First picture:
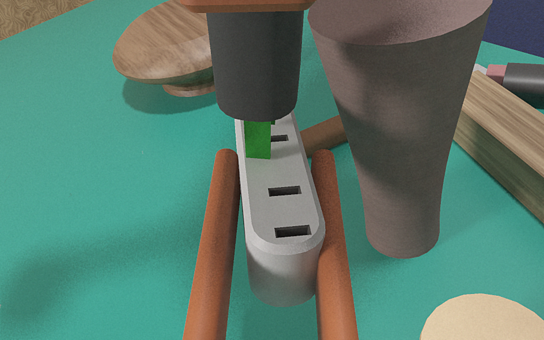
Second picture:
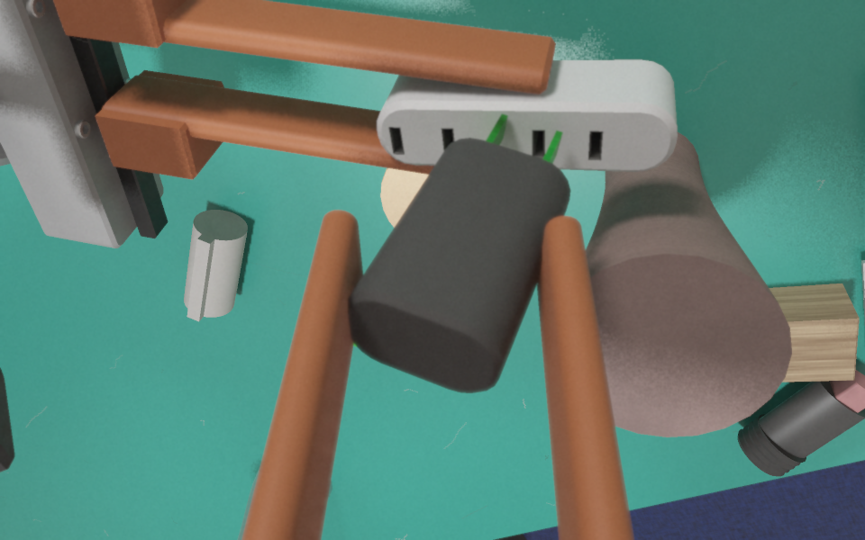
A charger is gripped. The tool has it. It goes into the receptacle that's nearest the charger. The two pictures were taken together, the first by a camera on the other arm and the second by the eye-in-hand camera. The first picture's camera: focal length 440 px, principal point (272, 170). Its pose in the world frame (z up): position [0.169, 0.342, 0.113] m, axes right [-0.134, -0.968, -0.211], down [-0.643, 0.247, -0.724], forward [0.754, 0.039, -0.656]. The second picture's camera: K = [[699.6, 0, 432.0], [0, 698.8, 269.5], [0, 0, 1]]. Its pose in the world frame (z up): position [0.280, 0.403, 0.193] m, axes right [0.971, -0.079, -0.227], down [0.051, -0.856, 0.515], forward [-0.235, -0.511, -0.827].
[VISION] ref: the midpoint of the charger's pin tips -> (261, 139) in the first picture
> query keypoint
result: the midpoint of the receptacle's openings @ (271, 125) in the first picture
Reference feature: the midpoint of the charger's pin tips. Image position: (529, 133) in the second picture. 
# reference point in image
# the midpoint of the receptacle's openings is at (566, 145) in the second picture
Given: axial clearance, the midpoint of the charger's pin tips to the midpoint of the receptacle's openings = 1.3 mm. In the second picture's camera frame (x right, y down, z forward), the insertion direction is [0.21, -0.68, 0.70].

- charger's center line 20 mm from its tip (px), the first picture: (260, 79)
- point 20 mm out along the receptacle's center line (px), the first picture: (270, 60)
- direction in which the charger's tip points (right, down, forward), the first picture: [-0.01, 0.64, 0.77]
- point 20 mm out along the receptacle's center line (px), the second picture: (559, 199)
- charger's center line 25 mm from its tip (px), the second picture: (495, 199)
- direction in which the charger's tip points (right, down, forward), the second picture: [0.36, -0.66, 0.66]
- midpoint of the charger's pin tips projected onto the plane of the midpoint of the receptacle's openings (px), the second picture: (530, 130)
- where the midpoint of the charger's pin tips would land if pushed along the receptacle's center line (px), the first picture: (261, 143)
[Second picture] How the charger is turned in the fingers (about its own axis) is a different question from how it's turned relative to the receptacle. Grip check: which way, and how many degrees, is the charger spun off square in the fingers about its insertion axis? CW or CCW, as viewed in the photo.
CW 6°
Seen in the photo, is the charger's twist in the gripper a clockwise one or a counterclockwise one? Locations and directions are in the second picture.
It's a clockwise twist.
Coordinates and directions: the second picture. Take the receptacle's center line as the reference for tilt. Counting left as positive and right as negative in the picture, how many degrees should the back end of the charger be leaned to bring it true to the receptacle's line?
-9°
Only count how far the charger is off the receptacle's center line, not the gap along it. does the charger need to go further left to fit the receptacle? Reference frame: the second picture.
no
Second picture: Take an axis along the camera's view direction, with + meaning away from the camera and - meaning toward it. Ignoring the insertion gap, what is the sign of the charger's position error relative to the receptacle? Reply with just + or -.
-
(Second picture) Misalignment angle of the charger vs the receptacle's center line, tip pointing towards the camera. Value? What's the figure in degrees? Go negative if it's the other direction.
1
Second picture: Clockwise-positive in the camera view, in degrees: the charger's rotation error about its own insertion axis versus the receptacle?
12°
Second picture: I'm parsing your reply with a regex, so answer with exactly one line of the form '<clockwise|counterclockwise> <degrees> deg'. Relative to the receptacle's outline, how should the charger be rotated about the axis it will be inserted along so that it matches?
counterclockwise 12 deg
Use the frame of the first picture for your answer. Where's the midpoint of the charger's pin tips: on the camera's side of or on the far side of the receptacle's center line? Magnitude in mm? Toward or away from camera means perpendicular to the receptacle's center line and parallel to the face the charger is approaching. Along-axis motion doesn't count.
8 mm to the camera's side
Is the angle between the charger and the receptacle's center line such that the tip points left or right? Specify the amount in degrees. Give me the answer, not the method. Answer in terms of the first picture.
0 degrees
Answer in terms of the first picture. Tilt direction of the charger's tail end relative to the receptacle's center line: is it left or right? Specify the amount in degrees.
0 degrees
